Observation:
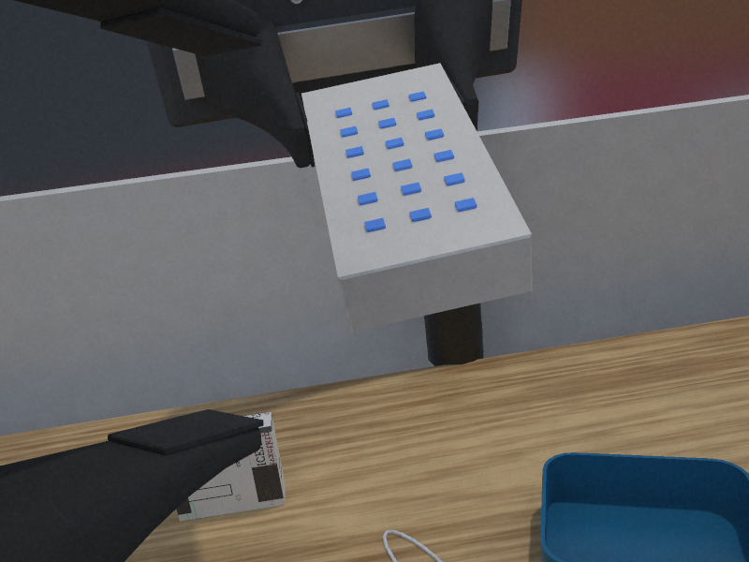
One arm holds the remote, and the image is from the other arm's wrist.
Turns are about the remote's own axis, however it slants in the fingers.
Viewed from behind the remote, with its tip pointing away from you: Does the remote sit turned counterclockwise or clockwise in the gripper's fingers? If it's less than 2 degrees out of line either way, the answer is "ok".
clockwise
